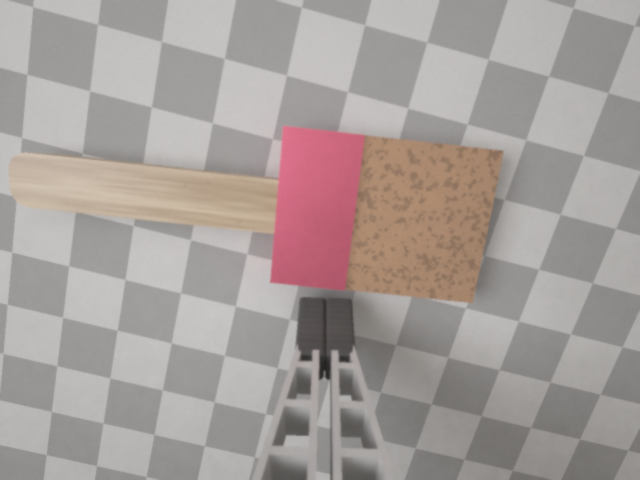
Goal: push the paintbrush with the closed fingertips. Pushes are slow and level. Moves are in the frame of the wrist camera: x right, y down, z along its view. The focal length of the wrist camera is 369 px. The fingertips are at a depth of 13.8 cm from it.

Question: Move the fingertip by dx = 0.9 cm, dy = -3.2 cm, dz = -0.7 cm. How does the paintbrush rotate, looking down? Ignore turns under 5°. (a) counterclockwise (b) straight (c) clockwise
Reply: a
